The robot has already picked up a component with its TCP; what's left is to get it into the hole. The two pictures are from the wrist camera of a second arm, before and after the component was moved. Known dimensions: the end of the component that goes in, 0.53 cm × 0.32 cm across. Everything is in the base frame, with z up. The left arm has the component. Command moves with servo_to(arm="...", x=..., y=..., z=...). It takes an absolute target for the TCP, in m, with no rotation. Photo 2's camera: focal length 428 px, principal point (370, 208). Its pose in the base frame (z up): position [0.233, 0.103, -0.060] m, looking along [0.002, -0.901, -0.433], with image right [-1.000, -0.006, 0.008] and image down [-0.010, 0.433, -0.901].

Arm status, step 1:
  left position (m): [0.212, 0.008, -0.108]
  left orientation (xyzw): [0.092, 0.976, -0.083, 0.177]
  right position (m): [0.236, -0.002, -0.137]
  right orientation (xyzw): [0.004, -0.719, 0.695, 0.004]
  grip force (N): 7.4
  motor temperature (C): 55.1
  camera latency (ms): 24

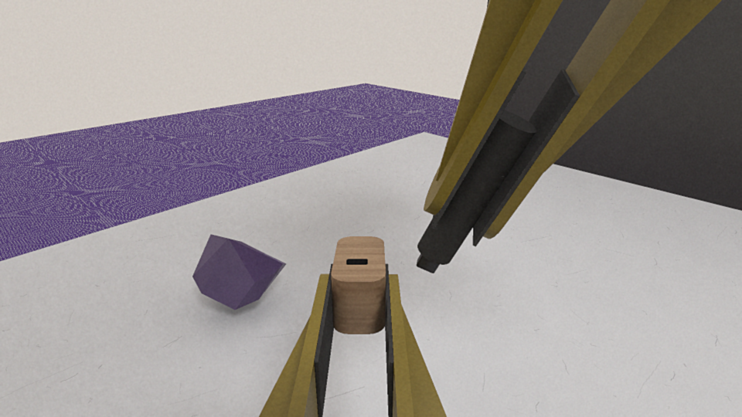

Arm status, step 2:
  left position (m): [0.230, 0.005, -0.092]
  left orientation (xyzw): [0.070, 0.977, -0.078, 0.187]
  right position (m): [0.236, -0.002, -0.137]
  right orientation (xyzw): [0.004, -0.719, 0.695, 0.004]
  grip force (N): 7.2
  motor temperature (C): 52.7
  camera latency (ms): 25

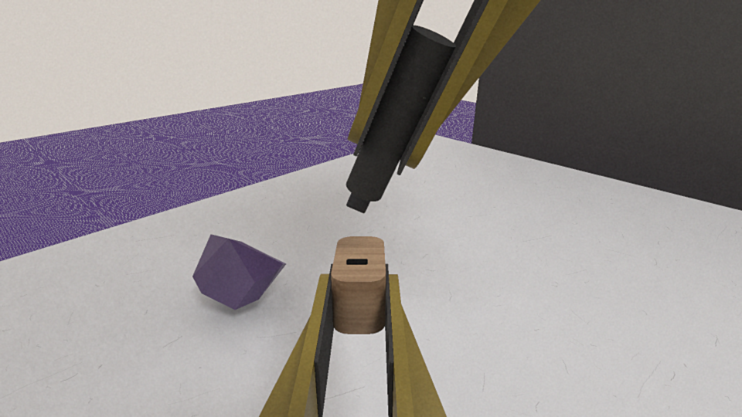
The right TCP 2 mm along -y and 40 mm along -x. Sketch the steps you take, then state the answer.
Now at [0.236, -0.002, -0.137]
Move by [-0.040, -0.002, 0.000]
x: 0.236 - 0.040 = 0.196
y: -0.002 - 0.002 = -0.004
z: -0.137 + 0.000 = -0.137
Answer: servo_to(arm="right", x=0.196, y=-0.004, z=-0.137)
